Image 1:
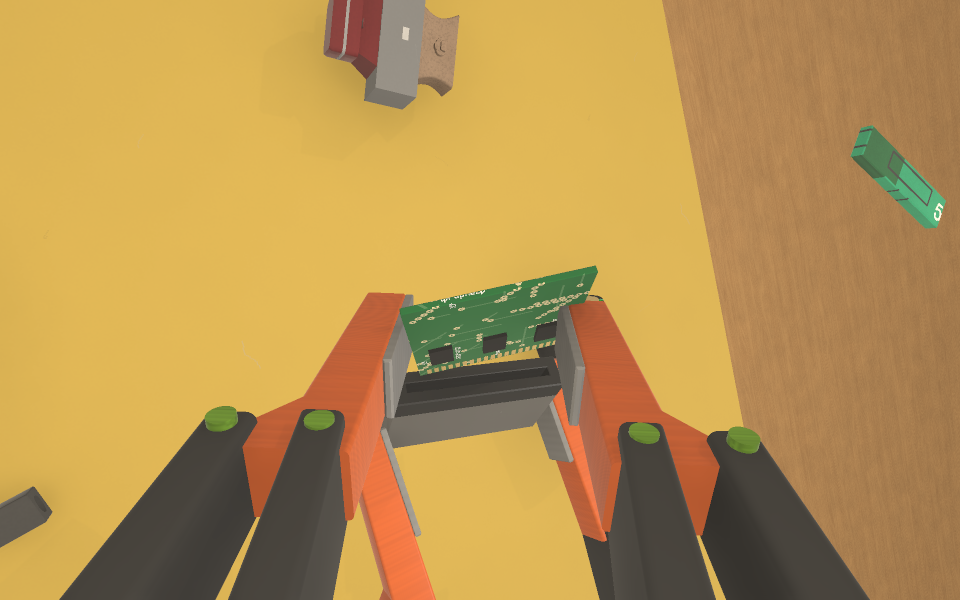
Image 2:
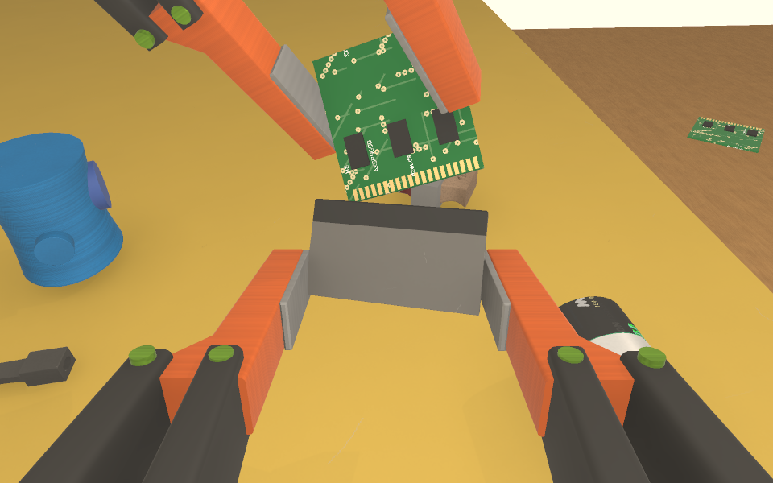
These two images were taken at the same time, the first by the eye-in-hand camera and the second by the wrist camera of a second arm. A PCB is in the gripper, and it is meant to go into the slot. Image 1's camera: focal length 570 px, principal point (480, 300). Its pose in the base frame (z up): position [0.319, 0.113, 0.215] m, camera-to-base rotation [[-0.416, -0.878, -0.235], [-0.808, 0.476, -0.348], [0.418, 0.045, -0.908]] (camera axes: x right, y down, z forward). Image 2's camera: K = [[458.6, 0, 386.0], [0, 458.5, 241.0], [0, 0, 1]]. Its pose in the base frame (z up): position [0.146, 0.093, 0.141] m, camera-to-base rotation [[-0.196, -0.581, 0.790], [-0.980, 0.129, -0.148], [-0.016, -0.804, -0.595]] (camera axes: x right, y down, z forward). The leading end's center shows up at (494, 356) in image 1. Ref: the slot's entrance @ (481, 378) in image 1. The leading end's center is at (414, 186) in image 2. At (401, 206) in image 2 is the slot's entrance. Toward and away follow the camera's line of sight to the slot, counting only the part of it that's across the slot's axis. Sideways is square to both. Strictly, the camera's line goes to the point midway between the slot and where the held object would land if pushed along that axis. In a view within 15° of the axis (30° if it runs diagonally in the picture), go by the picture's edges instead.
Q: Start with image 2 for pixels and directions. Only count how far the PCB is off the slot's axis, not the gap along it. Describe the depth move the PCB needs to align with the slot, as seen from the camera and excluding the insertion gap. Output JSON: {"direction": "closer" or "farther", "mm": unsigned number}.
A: {"direction": "closer", "mm": 2.5}
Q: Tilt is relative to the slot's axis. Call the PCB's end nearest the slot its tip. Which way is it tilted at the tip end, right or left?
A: right
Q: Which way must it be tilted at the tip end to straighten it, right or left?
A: left
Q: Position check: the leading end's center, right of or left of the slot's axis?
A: Right
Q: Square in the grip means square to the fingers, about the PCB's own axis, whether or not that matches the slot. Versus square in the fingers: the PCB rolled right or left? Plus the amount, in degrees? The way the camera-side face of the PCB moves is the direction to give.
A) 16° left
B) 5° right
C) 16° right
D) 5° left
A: C
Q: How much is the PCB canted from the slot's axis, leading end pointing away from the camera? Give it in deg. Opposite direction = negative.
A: 8
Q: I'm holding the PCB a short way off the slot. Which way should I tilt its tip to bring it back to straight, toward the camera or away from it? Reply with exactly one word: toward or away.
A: toward
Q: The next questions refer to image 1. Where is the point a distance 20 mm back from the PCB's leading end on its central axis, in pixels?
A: (496, 331)
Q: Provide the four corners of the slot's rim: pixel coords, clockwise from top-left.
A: (405, 383), (547, 366), (550, 374), (407, 392)
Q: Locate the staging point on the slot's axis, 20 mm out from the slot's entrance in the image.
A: (501, 340)
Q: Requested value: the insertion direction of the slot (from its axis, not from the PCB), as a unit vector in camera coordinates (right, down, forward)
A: [-0.26, 0.60, 0.75]
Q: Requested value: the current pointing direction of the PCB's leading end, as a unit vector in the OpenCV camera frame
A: [-0.01, 0.40, 0.92]
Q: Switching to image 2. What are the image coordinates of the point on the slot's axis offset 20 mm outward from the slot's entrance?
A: (407, 141)
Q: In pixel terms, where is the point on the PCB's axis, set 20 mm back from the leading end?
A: (398, 122)
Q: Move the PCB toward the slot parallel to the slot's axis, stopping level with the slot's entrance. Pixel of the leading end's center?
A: (412, 208)
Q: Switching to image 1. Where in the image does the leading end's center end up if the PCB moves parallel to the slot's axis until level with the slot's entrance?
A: (487, 368)
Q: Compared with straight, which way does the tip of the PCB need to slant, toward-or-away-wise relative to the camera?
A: Toward the camera
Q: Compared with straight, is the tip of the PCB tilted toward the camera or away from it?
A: The tip is tilted 20° away from the camera.
